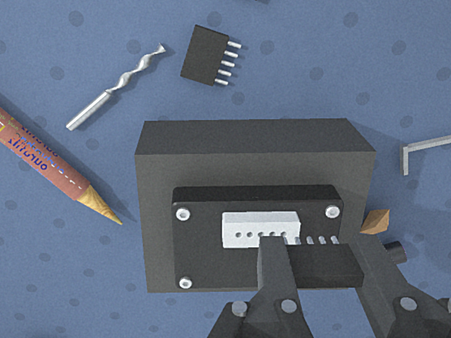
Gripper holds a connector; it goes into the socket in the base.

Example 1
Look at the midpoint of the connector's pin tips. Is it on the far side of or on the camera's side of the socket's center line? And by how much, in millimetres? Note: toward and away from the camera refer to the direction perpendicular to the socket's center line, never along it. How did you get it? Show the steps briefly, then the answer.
Leading end at (308, 238), socket at (261, 235)
Gap along the axis ≈ 13.7 mm
Pushed straight in, it lands at (301, 218)
Its miss has a component of 4.6 px towards the camera
Scale that way ≈ 1.81 px/mm
Offset = 4.6 / 1.81 = 2.5 mm
=> camera's side, 2.5 mm

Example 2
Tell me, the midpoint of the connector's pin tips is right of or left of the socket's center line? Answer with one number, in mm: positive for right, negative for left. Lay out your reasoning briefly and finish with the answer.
Leading end at (308, 238), socket at (261, 235)
Gap along the axis ≈ 13.7 mm
Pushed straight in, it lands at (301, 218)
Its miss has a component of 42.8 px right
Scale that way ≈ 2.26 px/mm
Offset = 42.8 / 2.26 = 18.9 mm
=> 18.9
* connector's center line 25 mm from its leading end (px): (326, 281)
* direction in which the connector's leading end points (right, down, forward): [-0.02, -0.46, 0.89]
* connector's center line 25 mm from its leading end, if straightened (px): (326, 281)
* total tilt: 0°
